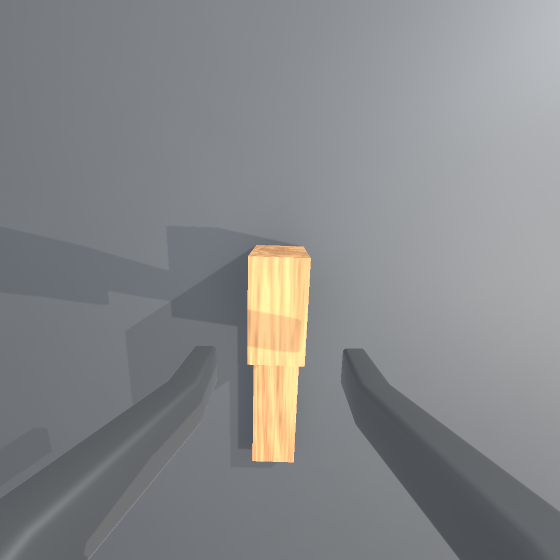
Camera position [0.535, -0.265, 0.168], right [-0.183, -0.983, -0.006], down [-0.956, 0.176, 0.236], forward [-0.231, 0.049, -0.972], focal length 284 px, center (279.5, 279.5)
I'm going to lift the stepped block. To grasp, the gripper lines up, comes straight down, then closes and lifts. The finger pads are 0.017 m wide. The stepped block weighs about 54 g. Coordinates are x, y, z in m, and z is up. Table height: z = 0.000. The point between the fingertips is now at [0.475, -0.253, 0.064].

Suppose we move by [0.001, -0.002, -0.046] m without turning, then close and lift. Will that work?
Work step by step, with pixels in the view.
Open fingertips: [237, 319] and [327, 321]
Their height above the table: 0.017 m
Way in: clear.
The fingers overlap it by 0.026 m from their tips.
Width at the pads: 0.027 m
Once gripped, the pads press on it head-on.
Weight: about 54 g
Center of mass: [277, 331], 0.007 m horizontally from the middle of where it's gripped
The pads can hold that.
Answer: Yes.

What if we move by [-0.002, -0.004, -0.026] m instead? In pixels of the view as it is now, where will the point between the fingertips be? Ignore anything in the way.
[287, 339]
